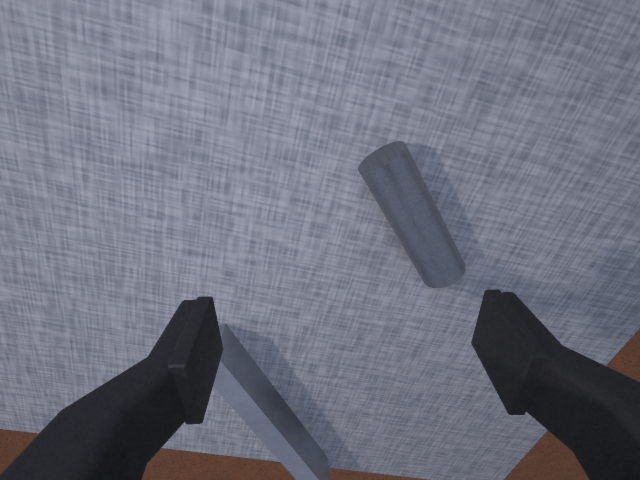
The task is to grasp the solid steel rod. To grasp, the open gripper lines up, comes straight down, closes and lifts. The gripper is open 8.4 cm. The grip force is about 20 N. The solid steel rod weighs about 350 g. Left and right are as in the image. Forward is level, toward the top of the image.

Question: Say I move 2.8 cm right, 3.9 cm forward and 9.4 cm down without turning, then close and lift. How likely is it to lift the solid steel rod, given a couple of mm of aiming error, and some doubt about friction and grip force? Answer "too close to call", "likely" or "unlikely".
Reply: unlikely

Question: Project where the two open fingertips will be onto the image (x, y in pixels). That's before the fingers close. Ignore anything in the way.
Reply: [307, 133] and [474, 130]

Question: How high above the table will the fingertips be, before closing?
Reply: 0.8 cm
